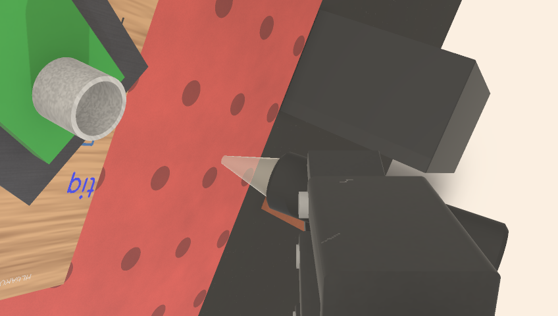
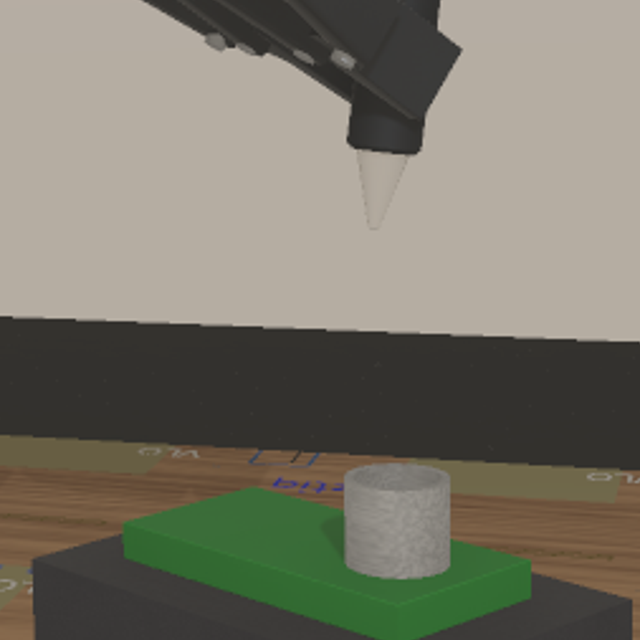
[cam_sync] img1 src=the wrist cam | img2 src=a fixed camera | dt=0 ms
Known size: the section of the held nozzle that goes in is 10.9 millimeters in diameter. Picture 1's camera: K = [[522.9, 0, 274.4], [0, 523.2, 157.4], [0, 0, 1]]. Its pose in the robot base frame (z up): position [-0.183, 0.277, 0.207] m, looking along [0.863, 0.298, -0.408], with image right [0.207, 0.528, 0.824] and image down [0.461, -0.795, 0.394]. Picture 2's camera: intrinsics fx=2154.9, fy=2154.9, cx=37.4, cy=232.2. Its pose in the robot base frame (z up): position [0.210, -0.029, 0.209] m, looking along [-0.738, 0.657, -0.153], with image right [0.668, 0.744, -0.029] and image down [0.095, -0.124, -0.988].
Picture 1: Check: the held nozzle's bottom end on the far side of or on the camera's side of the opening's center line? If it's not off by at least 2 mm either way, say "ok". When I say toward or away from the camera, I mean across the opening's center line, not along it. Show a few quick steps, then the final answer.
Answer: Picture 1: tip at (223, 159), opening at (100, 108)
Picture 2: tip at (373, 228), opening at (397, 477)
Let g be the gap along the axis, d the offset away from picture 1's camera, and s the offset downward in picture 1
s ≈ -3.1 mm
In picture 1 it looks 32.7 mm out along the axis: 0.73 g + 0.68 d + 0.01 s = 32.7
In picture 2 it looks 50.2 mm out along the axis: 0.96 g - 0.11 d - 0.24 s = 50.2
Solving: g = 50.8 mm, d = -6.4 mm
So: Camera's side
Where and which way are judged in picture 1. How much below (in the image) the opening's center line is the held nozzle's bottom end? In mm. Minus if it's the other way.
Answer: -3.1
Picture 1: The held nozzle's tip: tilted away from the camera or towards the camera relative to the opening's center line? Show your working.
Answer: If it were straight, the held nozzle would be seen about 61° from end-on
It's seen about 66° from end-on
Its rear end leans 66 - 61 = 5° away from the camera, so its tip points towards the camera
So: Towards
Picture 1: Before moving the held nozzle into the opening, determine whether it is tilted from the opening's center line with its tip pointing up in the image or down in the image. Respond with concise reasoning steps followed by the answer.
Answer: Tip at (223, 159)
50 mm back along its center line: (411, 226)
If it were straight, that would be at (400, 249)
The difference has a component of 25.8 px up in the image
At about 4.43 px/mm, that's 25.8 / 4.43 = 5.8 mm
Its rear end leans asin(5.8 / 50) = 7° that way, so its tip points down in the image
So: Down
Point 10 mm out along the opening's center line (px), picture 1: (122, 120)
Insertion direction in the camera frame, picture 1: [-0.82, -0.39, 0.41]
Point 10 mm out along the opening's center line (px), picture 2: (397, 429)
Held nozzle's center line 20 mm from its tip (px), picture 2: (385, 130)
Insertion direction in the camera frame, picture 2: [0.03, 0.99, 0.15]
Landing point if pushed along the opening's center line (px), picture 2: (374, 469)
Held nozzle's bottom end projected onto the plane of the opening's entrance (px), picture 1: (91, 92)
